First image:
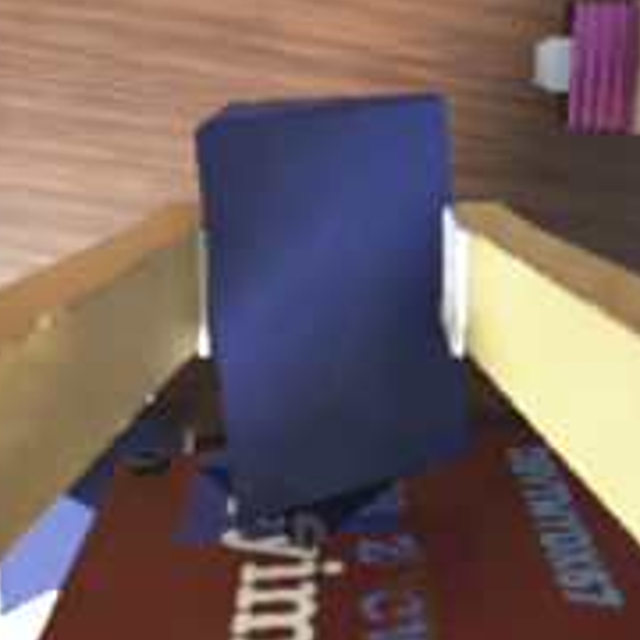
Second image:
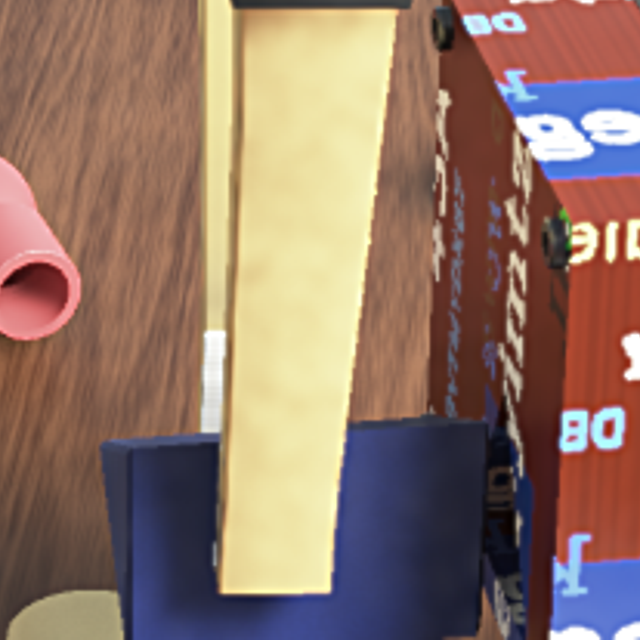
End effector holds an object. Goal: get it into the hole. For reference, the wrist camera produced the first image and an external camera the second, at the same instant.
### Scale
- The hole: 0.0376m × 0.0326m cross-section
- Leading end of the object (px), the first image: (322, 469)
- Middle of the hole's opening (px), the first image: (311, 486)
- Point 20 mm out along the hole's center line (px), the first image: (299, 357)
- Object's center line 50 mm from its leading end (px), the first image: (290, 123)
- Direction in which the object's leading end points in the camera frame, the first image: [0.09, 0.98, 0.20]
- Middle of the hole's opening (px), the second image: (499, 516)
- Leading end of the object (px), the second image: (471, 490)
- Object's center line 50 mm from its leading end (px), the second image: (134, 516)
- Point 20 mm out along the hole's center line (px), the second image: (366, 526)
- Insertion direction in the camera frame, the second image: [0.99, -0.05, 0.14]
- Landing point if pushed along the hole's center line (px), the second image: (497, 488)
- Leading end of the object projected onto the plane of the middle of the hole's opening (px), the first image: (324, 495)

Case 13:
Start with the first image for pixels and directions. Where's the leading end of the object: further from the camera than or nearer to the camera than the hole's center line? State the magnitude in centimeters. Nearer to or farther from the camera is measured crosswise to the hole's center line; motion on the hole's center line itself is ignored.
Nearer, 0.4 cm

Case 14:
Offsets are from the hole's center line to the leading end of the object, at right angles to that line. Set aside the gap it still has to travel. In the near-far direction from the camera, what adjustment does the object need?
Move it farther from the camera.

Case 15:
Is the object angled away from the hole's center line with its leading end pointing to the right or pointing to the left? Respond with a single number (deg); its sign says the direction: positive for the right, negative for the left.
0

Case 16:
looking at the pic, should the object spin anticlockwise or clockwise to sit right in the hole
anticlockwise

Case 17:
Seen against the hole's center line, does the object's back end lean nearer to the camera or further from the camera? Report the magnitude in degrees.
0°
